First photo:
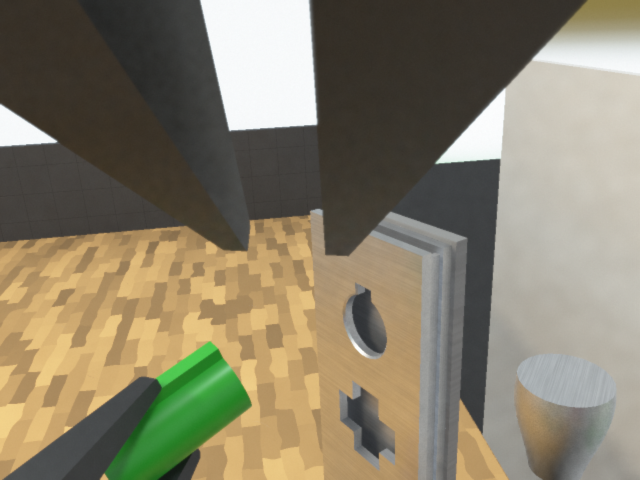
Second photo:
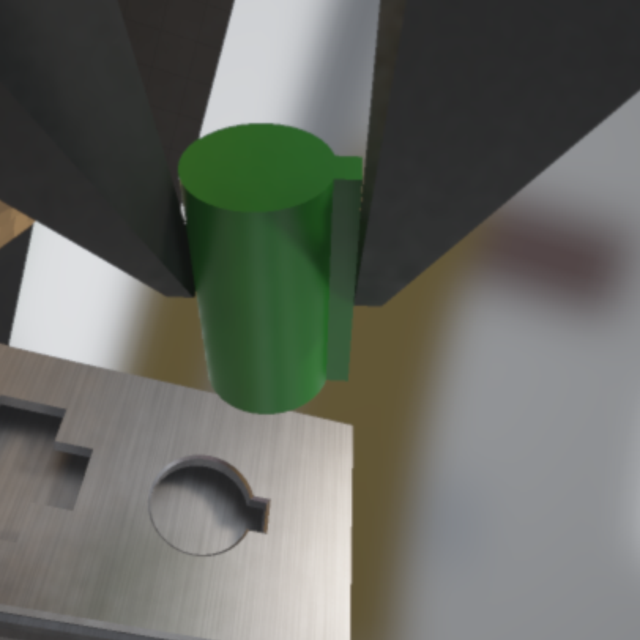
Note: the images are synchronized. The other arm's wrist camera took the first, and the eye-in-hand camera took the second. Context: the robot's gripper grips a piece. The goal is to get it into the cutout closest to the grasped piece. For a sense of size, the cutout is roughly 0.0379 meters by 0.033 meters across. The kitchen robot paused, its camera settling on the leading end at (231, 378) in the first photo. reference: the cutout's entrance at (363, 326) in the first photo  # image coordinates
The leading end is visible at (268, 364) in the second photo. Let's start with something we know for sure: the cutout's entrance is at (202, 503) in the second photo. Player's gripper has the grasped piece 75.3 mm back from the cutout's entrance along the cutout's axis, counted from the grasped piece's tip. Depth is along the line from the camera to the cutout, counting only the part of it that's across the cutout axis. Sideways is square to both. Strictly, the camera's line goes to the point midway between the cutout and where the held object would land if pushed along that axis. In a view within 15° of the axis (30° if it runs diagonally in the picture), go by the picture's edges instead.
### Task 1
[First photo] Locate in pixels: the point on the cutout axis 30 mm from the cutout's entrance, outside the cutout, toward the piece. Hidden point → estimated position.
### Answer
(315, 346)

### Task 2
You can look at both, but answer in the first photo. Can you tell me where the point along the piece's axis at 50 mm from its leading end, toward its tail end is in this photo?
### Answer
(128, 453)

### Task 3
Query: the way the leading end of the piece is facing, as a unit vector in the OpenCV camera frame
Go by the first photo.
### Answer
[0.76, -0.50, 0.41]

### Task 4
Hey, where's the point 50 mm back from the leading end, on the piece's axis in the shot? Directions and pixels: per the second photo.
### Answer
(260, 206)

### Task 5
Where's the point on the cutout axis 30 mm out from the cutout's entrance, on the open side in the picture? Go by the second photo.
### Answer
(222, 455)

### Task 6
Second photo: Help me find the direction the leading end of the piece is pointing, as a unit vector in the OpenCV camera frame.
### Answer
[-0.01, 0.73, 0.68]

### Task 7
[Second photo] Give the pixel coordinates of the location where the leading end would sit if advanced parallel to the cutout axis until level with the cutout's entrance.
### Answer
(208, 503)

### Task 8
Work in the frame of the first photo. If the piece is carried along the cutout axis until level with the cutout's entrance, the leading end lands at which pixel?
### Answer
(363, 323)

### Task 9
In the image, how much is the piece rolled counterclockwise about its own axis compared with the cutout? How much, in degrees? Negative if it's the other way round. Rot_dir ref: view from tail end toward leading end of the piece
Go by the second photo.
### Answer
-0.2

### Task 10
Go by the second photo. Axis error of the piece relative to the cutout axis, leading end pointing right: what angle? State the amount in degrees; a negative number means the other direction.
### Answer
16.8

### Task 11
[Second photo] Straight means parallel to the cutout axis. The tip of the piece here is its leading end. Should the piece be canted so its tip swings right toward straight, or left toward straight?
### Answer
Left

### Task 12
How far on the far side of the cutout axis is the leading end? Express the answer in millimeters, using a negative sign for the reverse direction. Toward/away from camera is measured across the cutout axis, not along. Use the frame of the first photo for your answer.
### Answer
-1

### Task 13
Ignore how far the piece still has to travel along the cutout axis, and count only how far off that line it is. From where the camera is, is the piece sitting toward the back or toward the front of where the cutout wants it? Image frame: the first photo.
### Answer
front
